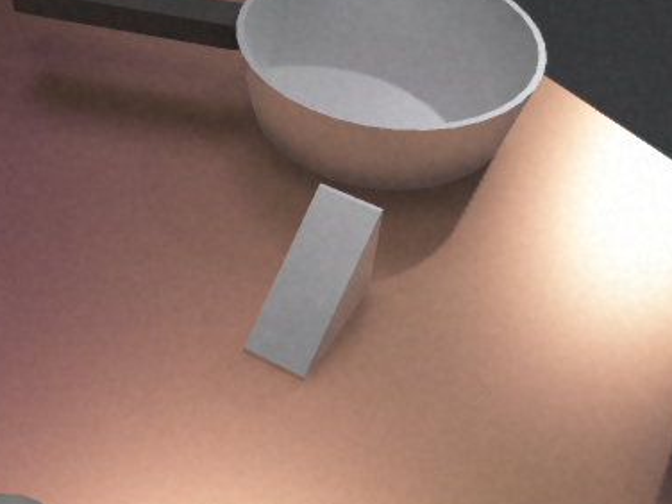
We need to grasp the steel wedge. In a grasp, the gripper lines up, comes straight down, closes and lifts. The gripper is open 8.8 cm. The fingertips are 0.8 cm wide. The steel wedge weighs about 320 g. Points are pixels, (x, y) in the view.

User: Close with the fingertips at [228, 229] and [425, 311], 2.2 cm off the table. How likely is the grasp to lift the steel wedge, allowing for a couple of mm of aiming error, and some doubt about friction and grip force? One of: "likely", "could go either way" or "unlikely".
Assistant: likely
